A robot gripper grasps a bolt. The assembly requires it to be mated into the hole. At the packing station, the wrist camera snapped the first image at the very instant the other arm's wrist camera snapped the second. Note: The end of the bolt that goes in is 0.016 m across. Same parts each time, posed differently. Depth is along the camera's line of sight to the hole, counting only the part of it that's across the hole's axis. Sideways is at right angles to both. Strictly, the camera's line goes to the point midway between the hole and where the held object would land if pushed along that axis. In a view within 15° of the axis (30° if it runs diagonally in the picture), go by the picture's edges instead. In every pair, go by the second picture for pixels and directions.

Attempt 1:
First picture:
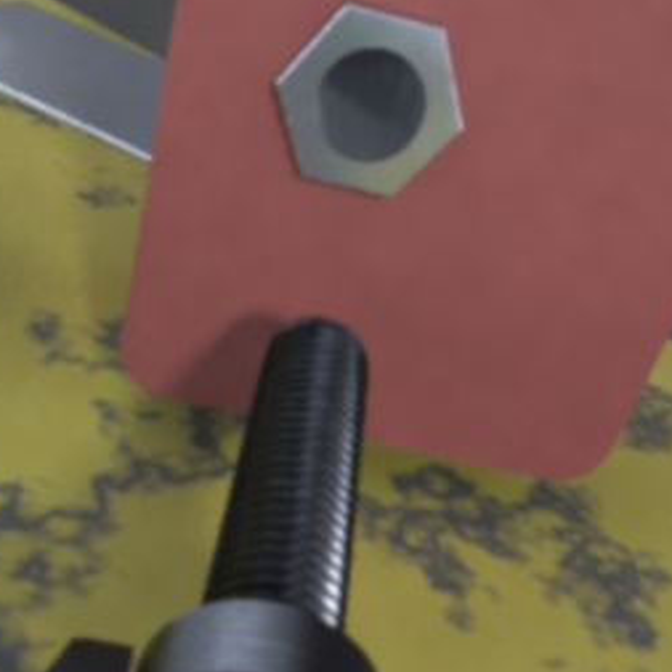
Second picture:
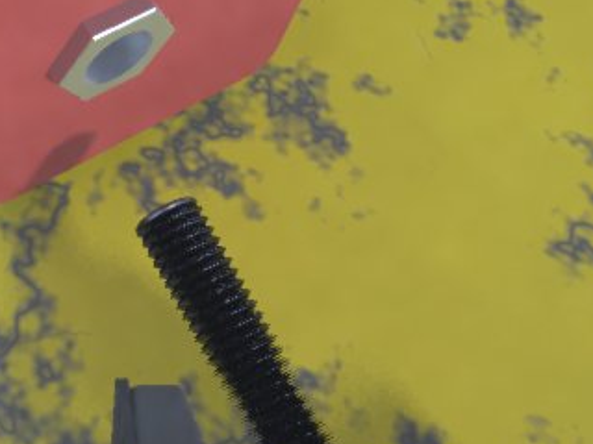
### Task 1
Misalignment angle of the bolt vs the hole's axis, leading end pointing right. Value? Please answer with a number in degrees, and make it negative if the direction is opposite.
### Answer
5
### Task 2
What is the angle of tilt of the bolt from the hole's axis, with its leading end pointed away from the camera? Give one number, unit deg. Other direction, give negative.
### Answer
2
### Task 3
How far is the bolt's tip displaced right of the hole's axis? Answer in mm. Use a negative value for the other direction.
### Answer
-11.1
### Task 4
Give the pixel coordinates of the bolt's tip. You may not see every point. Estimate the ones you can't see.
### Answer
x=165, y=214
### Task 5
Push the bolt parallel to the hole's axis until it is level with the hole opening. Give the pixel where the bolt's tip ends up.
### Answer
x=103, y=125

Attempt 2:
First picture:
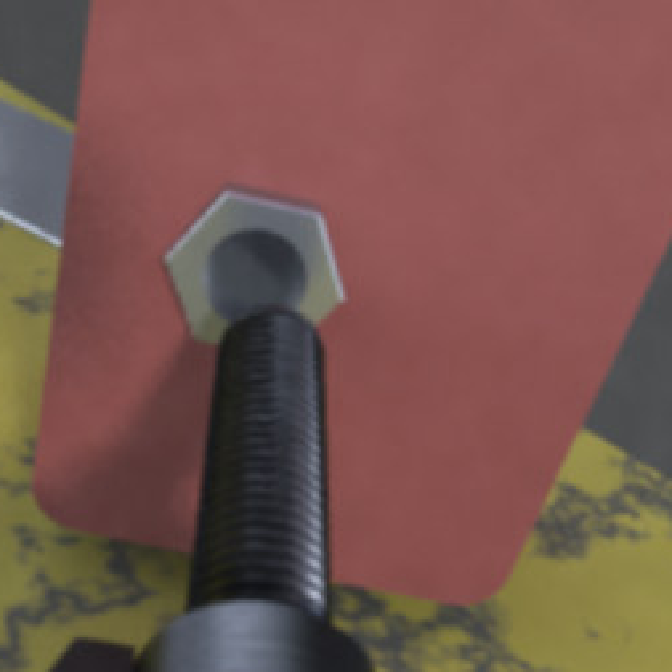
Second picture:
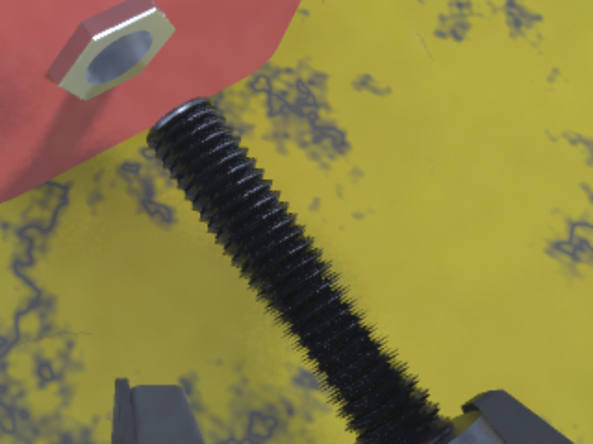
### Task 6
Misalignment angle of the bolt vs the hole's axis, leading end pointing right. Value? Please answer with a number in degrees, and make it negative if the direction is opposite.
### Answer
1
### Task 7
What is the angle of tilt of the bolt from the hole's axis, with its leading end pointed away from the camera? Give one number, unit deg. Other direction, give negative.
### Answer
-1
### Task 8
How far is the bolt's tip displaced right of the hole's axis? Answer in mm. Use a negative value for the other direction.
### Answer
2.2
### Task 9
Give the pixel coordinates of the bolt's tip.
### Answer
x=177, y=119
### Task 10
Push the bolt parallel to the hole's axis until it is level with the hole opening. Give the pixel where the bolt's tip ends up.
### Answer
x=132, y=58

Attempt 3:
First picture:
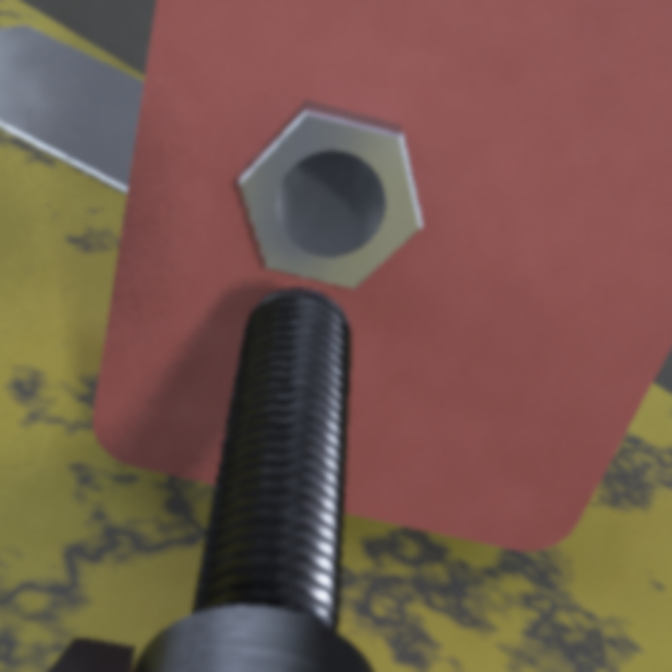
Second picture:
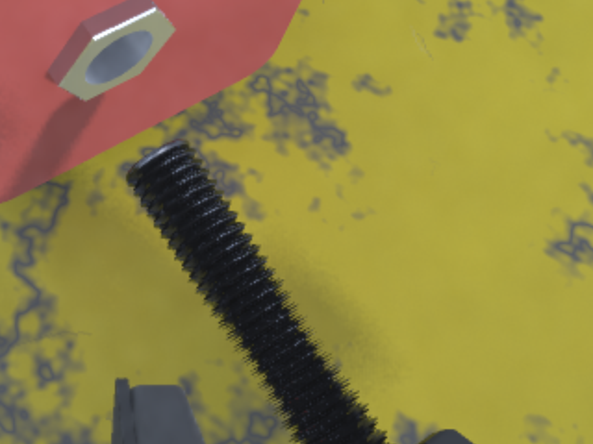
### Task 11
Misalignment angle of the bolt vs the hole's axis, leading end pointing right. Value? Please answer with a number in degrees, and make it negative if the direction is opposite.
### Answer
2
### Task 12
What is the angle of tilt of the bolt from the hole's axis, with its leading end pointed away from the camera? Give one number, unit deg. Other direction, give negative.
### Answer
-1
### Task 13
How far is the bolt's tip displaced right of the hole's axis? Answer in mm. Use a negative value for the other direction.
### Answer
-5.9
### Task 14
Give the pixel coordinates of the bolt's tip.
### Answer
x=156, y=159
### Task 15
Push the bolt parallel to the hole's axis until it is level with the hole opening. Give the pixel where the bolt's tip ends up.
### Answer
x=107, y=90

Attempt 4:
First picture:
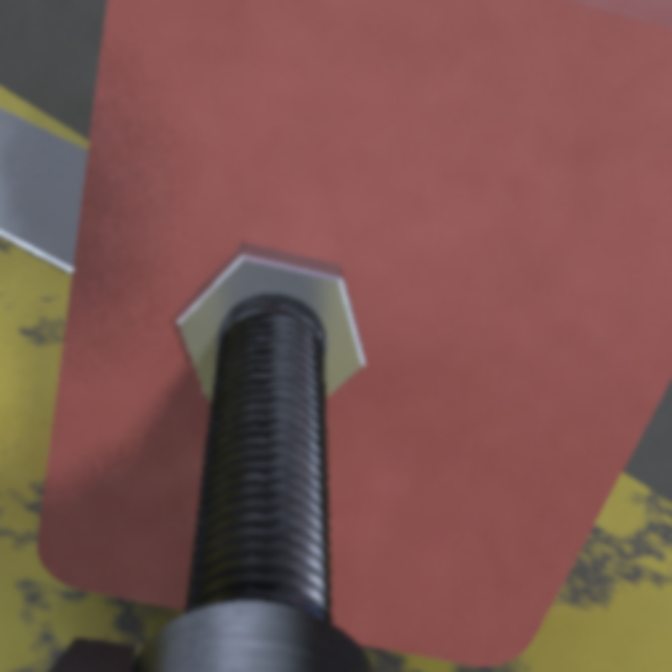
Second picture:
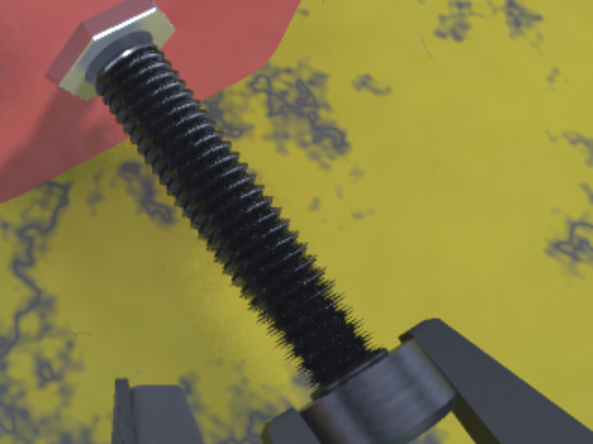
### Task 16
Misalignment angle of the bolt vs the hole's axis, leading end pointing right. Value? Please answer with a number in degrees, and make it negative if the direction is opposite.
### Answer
0
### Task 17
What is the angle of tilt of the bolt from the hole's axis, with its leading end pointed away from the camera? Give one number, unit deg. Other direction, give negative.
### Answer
0
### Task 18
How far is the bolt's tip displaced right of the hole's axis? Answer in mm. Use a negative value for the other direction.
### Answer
0.0
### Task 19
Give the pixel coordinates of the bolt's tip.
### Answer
x=124, y=66
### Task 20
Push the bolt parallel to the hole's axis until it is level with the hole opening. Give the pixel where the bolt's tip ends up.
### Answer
x=119, y=58

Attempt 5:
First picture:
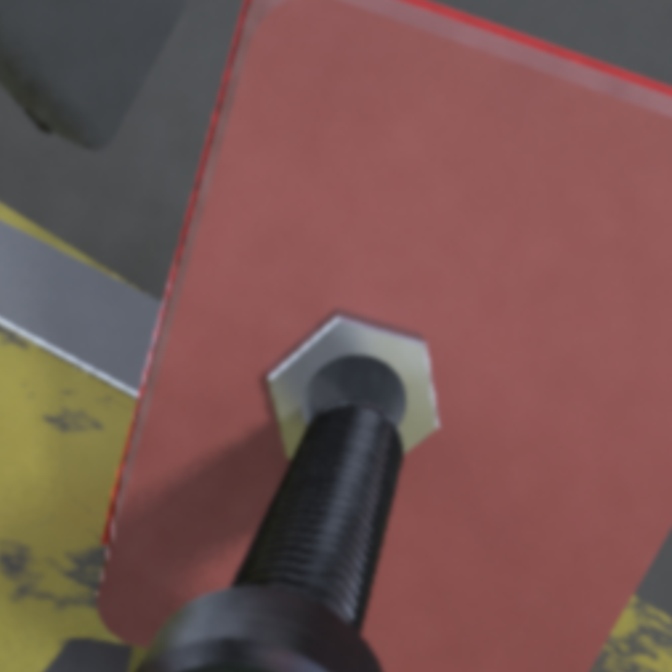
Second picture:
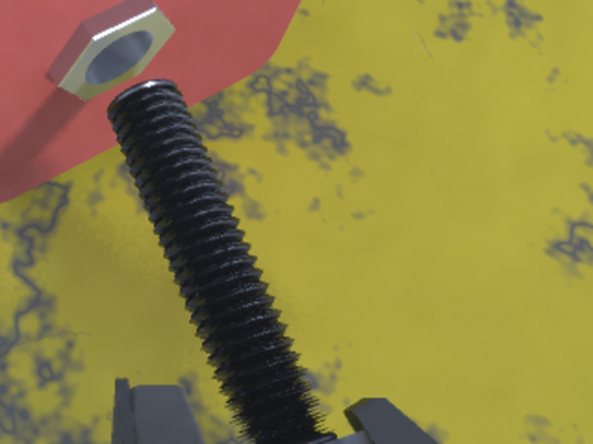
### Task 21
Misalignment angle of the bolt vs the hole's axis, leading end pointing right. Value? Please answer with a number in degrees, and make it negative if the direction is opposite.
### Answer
11
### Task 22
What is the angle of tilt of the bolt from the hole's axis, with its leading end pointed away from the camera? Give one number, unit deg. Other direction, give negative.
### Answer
6
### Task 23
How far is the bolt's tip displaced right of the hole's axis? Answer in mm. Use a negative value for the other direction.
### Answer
-1.1
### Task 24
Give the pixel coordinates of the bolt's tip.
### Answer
x=141, y=98
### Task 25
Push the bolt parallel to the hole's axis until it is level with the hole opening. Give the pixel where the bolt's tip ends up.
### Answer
x=118, y=66
